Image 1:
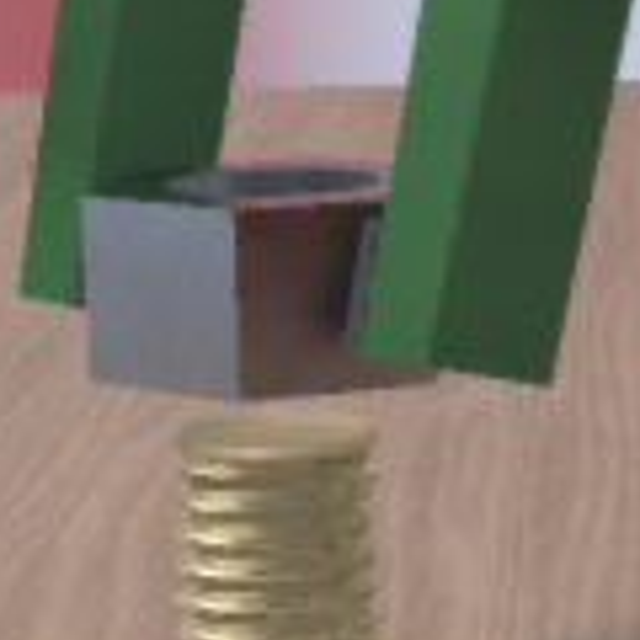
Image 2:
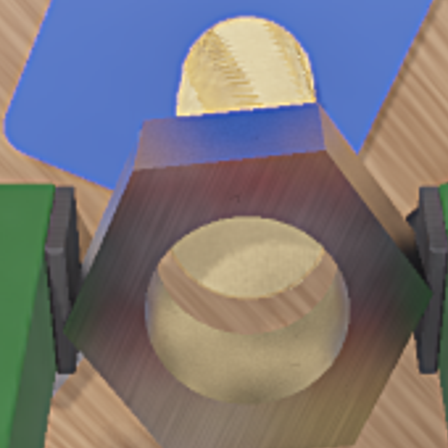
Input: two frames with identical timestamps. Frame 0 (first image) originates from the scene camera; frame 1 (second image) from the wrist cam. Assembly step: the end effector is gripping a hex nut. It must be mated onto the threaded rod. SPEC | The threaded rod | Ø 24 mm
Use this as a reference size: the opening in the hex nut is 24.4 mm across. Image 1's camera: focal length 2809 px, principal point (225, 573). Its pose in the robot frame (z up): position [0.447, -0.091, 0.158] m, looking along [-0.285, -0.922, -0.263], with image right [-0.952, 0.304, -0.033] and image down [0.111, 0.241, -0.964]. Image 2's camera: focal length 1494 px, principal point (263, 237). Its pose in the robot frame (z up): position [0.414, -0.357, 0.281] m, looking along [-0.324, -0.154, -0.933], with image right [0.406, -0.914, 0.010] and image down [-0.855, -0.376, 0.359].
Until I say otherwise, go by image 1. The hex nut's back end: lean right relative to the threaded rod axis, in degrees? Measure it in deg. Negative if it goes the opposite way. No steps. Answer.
0.0
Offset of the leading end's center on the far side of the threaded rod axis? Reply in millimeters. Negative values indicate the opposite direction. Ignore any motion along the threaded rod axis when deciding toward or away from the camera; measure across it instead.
1
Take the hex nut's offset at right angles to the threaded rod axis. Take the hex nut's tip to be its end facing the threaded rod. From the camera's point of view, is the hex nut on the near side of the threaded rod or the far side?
The far side.
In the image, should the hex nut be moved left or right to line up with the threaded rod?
Left
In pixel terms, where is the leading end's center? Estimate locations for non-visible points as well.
(280, 363)
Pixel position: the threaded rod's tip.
(275, 428)
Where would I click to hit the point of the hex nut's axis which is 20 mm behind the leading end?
(275, 185)
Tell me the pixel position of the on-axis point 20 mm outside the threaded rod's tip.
(270, 252)
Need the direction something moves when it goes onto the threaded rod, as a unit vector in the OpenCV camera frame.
[0.03, 0.96, 0.26]
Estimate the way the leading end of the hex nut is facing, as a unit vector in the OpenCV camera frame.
[0.03, 0.96, 0.26]
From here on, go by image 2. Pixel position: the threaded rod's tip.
(247, 223)
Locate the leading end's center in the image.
(247, 250)
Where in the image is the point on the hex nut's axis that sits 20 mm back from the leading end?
(247, 311)
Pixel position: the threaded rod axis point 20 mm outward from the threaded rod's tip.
(247, 280)
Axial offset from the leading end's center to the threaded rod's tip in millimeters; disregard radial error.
7 mm
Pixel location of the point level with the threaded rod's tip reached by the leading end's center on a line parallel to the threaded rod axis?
(247, 230)
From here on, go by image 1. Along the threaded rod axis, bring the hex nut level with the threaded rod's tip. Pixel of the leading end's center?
(282, 427)
